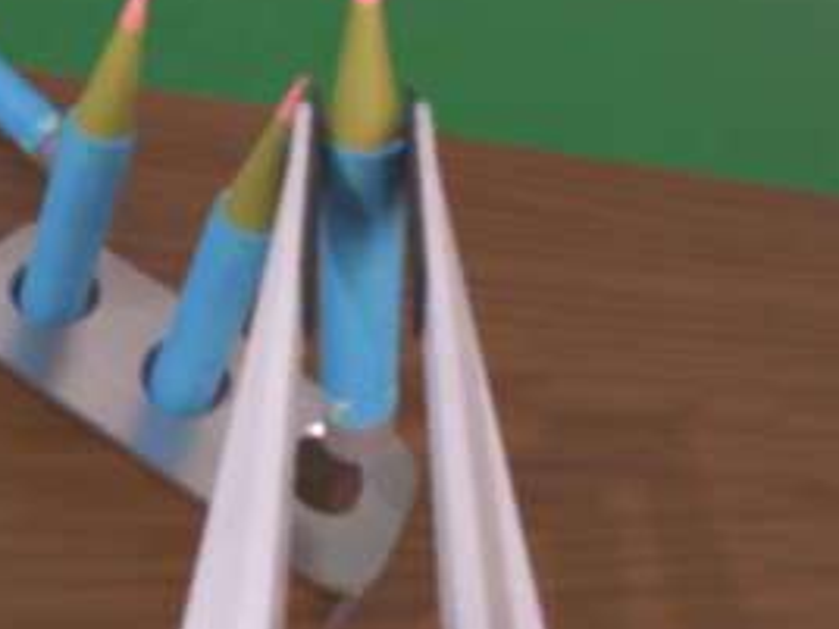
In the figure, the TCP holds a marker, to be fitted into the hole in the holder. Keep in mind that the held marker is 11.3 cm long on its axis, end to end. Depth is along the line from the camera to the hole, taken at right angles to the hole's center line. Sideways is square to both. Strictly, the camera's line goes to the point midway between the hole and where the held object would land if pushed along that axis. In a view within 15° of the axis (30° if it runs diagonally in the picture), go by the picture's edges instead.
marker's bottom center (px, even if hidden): (357, 435)
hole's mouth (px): (325, 468)
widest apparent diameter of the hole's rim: 88 px
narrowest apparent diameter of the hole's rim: 72 px
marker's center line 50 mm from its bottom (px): (361, 248)
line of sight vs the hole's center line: 39°
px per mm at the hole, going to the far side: 3.6
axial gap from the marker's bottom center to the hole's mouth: 21.7 mm
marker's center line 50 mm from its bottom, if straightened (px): (445, 275)
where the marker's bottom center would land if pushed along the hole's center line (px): (325, 494)
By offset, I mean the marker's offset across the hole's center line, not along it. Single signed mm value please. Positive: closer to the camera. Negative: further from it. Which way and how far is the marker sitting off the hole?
5.8
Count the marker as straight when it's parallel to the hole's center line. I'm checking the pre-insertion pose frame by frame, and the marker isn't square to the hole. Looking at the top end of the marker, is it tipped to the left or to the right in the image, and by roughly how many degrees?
To the left, about 20°
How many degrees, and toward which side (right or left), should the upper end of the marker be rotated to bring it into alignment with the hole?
20° to the right
